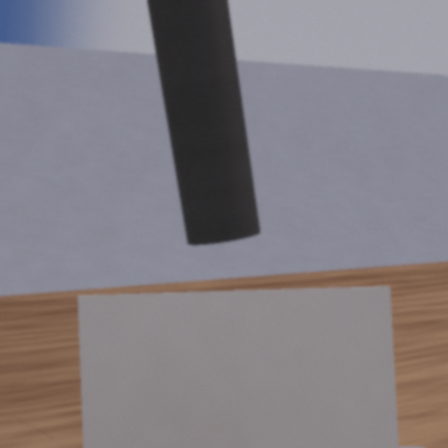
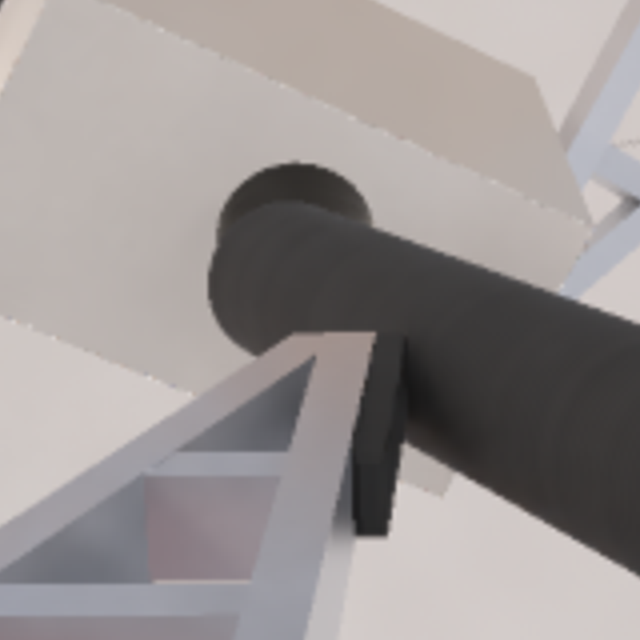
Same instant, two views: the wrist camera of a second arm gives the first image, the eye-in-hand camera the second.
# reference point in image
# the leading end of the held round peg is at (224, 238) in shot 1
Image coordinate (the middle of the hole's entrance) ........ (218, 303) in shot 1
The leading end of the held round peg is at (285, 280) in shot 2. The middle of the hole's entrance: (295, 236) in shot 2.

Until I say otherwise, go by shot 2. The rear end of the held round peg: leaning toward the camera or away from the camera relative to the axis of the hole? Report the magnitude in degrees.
Toward, 13 degrees
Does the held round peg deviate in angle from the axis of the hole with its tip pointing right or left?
Left
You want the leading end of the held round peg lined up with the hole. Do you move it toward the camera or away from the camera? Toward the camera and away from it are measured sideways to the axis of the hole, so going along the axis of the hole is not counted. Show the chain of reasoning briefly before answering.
Shot 2: tip at (285, 280), hole at (295, 236)
Shot 1: tip at (224, 238), hole at (218, 303)
Let g be the gap along the axis, d the offset away from shot 2's camera, and s the offset to the right in shot 2
s ≈ -1.0 mm
In shot 2 it looks 2.9 mm out along the axis: 0.38 g + 0.93 d + 0.01 s = 2.9
In shot 1 it looks 9.4 mm out along the axis: 0.99 g - 0.13 d + 0.1 s = 9.4
Solving: g = 9.5 mm, d = -0.8 mm
Answer: Away
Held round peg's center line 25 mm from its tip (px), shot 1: (196, 56)
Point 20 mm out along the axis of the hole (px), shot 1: (212, 168)
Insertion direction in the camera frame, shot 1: [0.04, 1.00, -0.04]
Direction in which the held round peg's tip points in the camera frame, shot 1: [0.15, 0.94, 0.30]
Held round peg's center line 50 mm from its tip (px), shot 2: (593, 423)
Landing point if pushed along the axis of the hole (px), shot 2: (280, 228)
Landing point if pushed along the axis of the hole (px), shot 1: (226, 303)
